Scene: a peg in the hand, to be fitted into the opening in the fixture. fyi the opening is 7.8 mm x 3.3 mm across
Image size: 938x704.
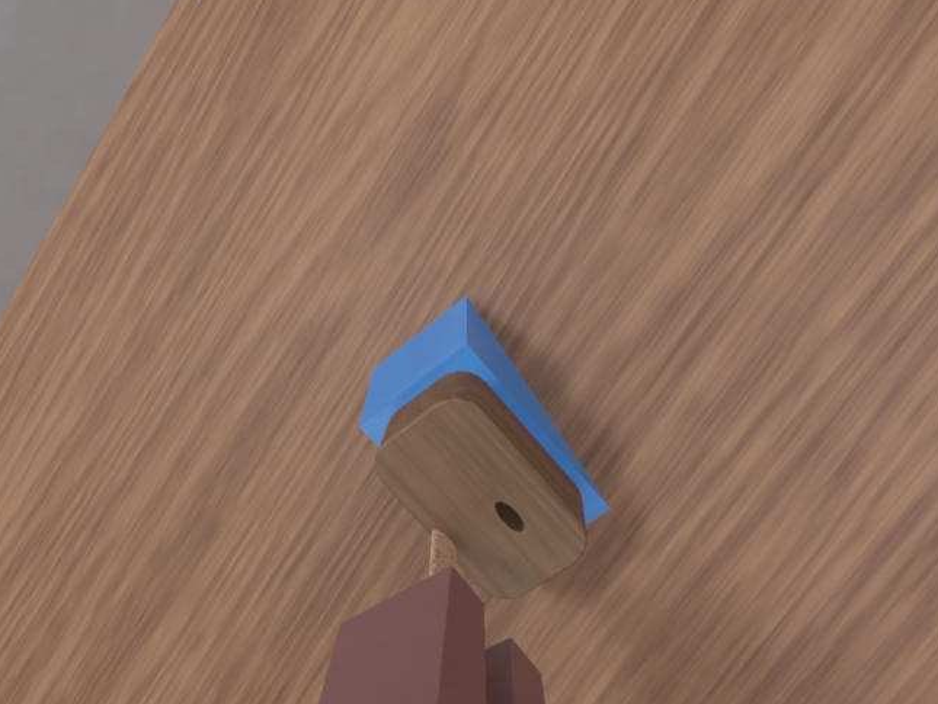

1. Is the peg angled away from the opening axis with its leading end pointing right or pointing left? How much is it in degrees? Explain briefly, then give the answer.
Leading end at (444, 543)
10 mm back along its center line: (443, 577)
If it were straight, that would be at (439, 574)
The difference has a component of 3.8 px right
At about 5.49 px/mm, that's 3.8 / 5.49 = 0.7 mm
Its tail end leans asin(0.7 / 10) = 4° that way, so its leading end points left
Final answer: 4° left
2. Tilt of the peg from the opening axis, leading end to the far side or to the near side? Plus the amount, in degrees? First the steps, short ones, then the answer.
Leading end at (444, 543)
10 mm back along its center line: (443, 577)
If it were straight, that would be at (439, 574)
The difference has a component of 3.4 px to the far side
At about 4.69 px/mm, that's 3.4 / 4.69 = 0.7 mm
Its tail end leans asin(0.7 / 10) = 4° that way, so its leading end points to the near side
Final answer: 4° to the near side
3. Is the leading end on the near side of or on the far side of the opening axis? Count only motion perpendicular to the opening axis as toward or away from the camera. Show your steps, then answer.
Leading end at (444, 543), opening at (509, 517)
Gap along the axis ≈ 2.2 mm
Pushed straight in, it lands at (445, 536)
Its miss has a component of 27.4 px to the far side
Scale that way ≈ 4.49 px/mm
Offset = 27.4 / 4.49 = 6.1 mm
Final answer: Far side
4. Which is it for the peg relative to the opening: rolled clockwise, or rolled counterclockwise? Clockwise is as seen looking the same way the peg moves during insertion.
Clockwise
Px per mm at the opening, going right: 5.2
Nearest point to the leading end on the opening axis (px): (509, 523)
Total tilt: 6°
